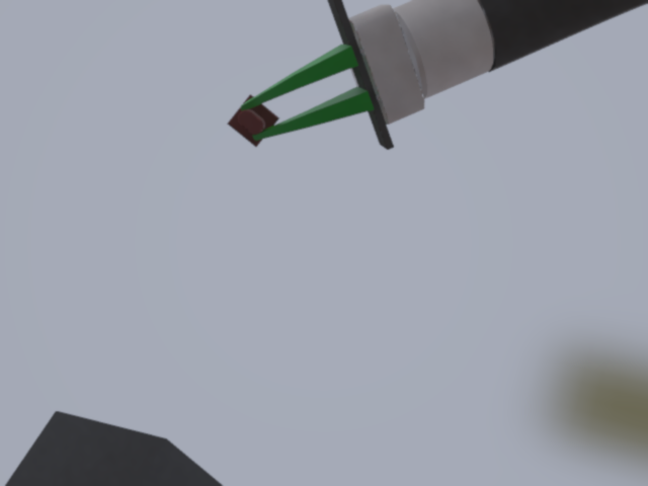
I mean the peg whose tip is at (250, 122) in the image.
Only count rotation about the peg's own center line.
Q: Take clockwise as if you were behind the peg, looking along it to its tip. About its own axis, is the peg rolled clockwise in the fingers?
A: yes
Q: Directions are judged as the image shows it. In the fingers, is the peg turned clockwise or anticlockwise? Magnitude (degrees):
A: 29 degrees anticlockwise
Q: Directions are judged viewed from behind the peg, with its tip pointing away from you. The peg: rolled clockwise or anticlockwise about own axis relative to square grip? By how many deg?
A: 29 degrees clockwise
